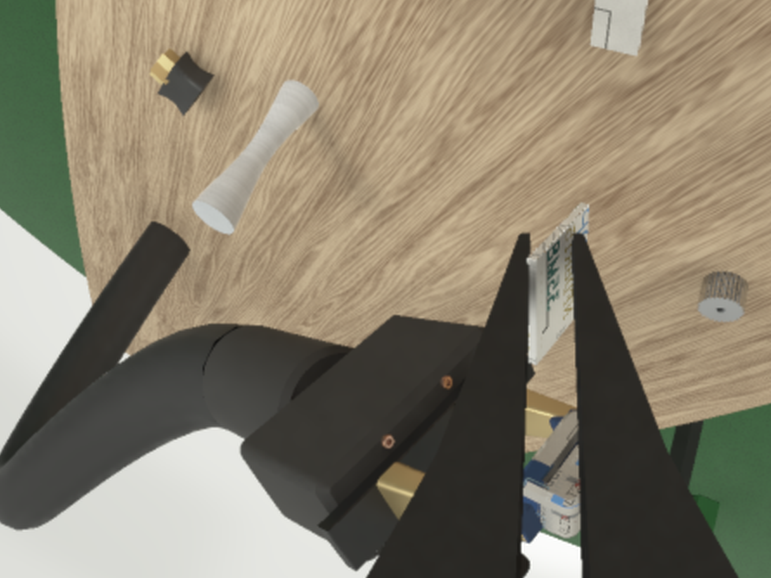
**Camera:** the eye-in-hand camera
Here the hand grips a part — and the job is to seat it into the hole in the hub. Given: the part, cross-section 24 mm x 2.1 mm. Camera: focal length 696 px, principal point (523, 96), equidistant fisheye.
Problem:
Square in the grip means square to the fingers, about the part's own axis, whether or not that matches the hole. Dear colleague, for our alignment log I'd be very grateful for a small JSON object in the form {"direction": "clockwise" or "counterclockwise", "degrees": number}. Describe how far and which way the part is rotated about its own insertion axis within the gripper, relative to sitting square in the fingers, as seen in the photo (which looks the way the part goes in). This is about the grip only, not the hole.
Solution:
{"direction": "clockwise", "degrees": 30}
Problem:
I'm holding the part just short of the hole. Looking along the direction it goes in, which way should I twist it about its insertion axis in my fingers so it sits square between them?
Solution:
Counterclockwise
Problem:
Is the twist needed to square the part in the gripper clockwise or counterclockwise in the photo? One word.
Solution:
counterclockwise
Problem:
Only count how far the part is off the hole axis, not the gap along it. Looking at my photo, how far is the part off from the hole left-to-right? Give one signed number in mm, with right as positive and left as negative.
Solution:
-3.2 mm
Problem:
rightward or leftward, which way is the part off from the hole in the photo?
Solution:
leftward
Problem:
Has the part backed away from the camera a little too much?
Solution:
No
